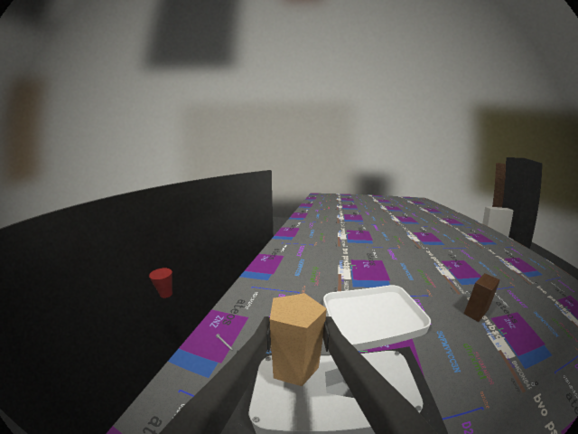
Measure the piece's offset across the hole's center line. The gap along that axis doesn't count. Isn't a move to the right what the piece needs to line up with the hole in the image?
Yes
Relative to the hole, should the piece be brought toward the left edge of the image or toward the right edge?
It should be brought toward the right edge.
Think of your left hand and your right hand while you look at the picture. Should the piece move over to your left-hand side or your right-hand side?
It should move over to the right-hand side.
